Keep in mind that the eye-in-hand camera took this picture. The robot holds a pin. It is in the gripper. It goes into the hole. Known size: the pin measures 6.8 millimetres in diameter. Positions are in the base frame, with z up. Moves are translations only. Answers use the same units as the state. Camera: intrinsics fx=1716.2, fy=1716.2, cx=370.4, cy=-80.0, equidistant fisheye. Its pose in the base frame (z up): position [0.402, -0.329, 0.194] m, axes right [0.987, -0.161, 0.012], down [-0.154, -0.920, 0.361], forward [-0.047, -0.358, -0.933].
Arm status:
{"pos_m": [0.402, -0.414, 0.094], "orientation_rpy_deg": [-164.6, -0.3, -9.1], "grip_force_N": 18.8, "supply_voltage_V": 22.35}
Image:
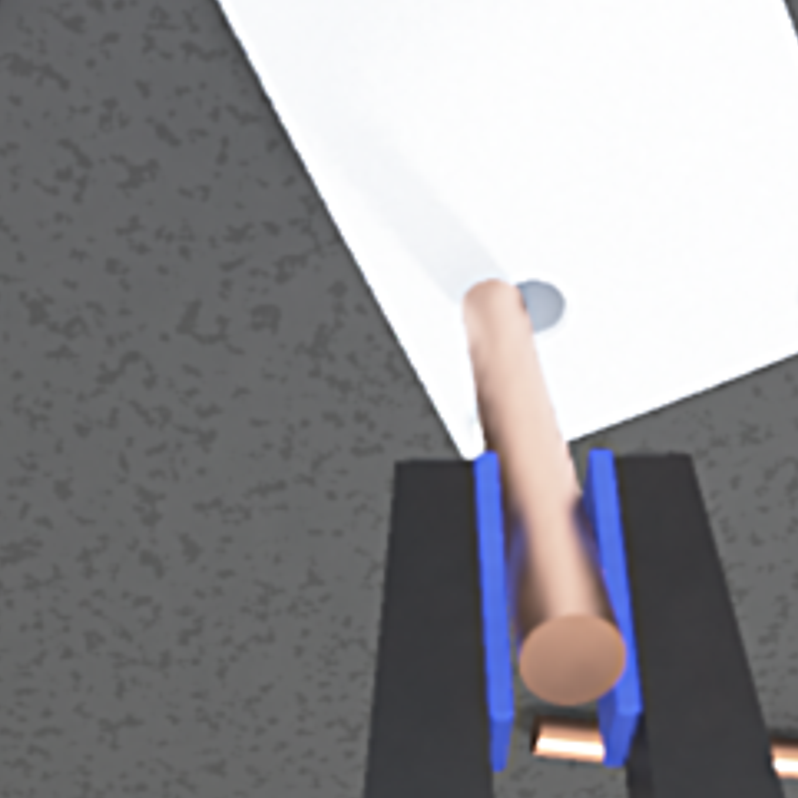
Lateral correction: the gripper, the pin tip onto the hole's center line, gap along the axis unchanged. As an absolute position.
[0.406, -0.417, 0.094]

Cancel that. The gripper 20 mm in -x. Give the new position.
[0.382, -0.414, 0.094]
